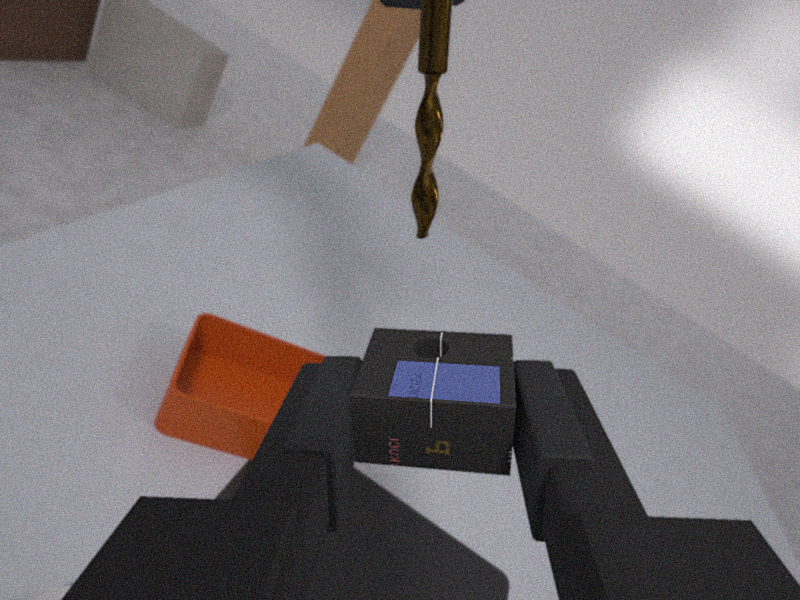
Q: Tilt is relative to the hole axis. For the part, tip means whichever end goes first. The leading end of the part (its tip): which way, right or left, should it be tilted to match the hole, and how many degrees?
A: Right, 4°

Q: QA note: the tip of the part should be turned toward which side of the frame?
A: Right

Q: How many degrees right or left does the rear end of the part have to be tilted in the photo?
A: 4° left.

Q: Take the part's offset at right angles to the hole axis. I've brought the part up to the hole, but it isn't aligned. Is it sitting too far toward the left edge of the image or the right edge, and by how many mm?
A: The left edge, 1.7 mm

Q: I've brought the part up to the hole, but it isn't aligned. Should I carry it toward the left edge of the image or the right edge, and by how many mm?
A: The right edge, 1.7 mm

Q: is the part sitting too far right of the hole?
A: no

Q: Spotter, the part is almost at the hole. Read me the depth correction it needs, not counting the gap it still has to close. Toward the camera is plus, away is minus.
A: +10.4 mm

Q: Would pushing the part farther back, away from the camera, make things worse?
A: Yes

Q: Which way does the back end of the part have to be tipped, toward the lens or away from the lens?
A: Toward the lens
